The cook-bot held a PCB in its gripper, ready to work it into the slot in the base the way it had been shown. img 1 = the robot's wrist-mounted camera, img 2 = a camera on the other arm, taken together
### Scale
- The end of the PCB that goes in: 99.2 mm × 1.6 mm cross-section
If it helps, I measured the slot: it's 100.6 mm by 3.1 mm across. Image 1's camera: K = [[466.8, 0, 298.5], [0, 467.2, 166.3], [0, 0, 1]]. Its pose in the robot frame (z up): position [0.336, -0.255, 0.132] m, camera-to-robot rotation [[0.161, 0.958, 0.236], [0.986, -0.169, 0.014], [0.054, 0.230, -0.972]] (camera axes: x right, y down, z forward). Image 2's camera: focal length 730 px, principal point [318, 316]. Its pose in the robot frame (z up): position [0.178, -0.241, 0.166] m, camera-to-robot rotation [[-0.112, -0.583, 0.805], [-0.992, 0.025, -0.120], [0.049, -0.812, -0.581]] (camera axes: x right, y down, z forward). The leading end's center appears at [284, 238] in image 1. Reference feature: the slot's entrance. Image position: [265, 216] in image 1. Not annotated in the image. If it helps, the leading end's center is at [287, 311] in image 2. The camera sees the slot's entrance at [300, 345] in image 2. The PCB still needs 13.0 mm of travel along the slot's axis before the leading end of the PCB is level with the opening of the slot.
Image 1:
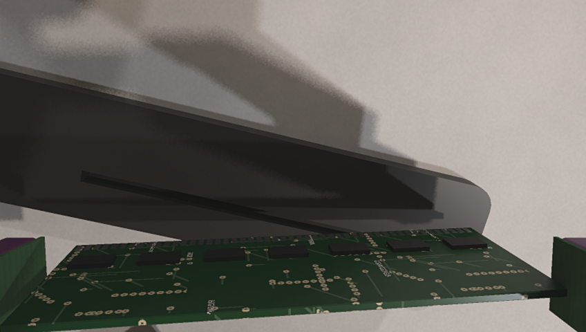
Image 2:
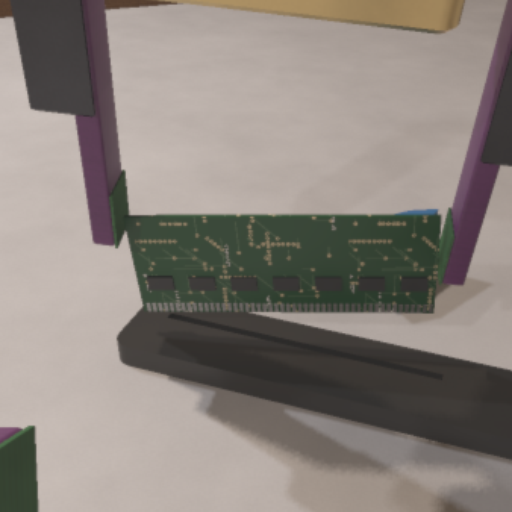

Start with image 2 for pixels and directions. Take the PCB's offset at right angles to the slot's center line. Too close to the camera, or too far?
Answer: Too far.
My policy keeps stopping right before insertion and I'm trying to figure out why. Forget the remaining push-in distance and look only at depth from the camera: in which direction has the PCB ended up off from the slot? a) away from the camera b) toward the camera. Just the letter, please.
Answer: a
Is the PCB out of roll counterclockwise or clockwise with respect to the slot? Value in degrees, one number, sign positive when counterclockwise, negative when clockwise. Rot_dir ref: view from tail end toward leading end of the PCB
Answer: +13.9
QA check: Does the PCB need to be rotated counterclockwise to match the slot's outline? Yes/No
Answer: No
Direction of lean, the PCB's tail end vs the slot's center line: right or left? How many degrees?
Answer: 4.7° left
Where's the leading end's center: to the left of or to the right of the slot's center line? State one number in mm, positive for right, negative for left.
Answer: -4.8
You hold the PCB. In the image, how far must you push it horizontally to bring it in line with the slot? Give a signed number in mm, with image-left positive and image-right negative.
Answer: -4.8 mm
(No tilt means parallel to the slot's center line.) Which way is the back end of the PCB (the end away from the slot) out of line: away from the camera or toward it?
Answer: Toward it
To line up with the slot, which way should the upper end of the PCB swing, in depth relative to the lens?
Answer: Away from the lens
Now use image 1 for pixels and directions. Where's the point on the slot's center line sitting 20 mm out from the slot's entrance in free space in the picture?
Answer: [264, 244]
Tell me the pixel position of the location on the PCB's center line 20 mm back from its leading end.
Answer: [294, 270]
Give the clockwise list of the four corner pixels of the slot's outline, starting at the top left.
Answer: [86, 171], [432, 247], [429, 257], [84, 182]
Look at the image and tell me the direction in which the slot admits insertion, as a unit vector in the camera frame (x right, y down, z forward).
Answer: [-0.05, -0.23, 0.97]
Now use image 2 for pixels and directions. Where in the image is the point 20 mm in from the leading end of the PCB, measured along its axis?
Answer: [283, 262]
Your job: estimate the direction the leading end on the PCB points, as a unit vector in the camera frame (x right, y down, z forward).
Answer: [0.03, 0.79, 0.62]
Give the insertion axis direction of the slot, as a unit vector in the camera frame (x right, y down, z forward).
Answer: [-0.05, 0.81, 0.58]
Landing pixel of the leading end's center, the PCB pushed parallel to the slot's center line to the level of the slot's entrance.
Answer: [286, 341]
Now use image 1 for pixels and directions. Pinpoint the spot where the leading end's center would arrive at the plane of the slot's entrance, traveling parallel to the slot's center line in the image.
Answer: [283, 220]
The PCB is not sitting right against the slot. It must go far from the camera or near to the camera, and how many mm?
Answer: Near to the camera, by 1.4 mm.
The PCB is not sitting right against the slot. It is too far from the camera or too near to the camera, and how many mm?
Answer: Too far from the camera, by 1.4 mm.
